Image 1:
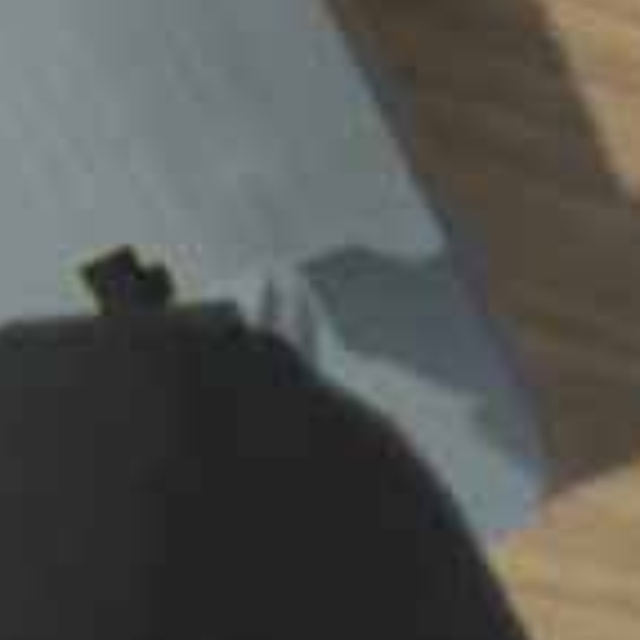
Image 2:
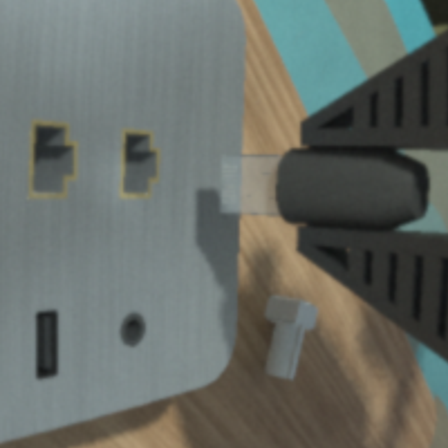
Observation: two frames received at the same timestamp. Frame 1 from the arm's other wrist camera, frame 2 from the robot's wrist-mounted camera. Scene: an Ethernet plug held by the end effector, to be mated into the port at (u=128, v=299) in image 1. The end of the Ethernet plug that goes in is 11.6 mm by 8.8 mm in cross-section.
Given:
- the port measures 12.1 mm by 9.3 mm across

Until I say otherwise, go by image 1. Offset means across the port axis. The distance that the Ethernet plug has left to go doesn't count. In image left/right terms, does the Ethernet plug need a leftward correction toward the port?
Yes
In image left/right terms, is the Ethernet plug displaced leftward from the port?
No
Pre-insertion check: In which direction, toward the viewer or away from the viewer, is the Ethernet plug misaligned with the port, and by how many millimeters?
Toward the viewer, 6.1 mm
